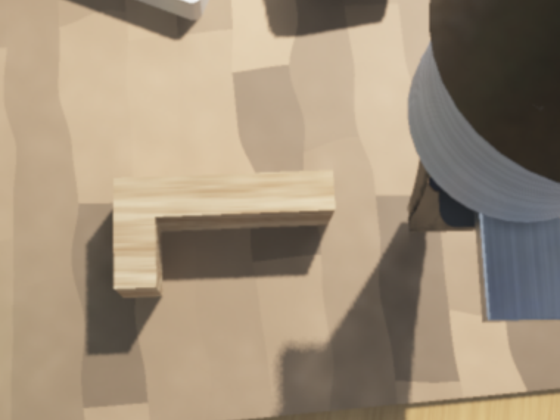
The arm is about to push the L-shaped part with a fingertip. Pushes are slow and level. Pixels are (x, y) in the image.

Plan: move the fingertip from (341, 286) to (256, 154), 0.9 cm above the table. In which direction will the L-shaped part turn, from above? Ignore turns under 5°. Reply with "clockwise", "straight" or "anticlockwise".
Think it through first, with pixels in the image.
In the image, it goes mostly up.
The center of mass is at (204, 215).
The push's line passes right of the center of mass.
Pushing up, right of the center of mass, turns it counterclockwise.
Answer: anticlockwise
